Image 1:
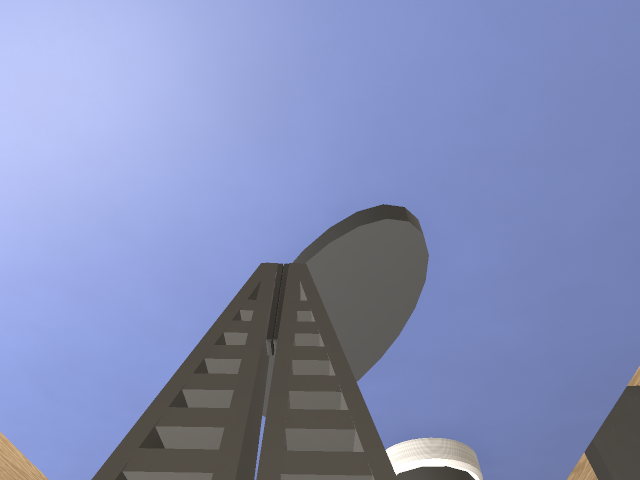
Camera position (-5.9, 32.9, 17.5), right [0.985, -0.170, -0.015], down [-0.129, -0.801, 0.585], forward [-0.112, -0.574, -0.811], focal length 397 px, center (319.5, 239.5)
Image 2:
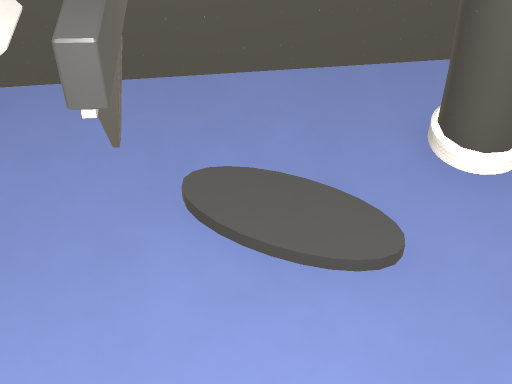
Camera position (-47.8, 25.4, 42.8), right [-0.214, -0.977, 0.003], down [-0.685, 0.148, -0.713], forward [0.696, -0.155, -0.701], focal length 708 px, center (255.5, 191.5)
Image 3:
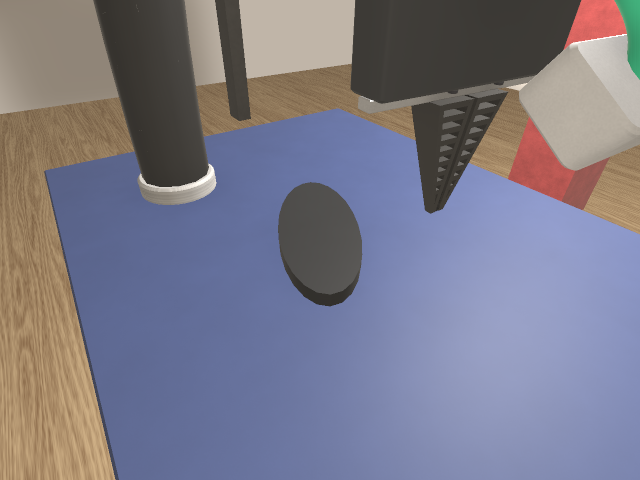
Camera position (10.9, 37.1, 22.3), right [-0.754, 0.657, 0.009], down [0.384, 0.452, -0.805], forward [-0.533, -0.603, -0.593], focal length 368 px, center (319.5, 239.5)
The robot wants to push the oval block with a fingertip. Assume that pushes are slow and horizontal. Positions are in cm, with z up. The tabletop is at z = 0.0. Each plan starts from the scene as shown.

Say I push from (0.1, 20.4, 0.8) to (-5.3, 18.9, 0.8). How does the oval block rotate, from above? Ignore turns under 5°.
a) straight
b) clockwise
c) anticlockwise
c

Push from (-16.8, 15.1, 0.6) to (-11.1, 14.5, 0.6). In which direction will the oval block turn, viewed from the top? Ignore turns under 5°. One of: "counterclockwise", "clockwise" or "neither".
neither

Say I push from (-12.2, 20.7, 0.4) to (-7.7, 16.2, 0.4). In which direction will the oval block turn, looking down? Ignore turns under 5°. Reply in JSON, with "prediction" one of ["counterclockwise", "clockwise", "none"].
{"prediction": "clockwise"}
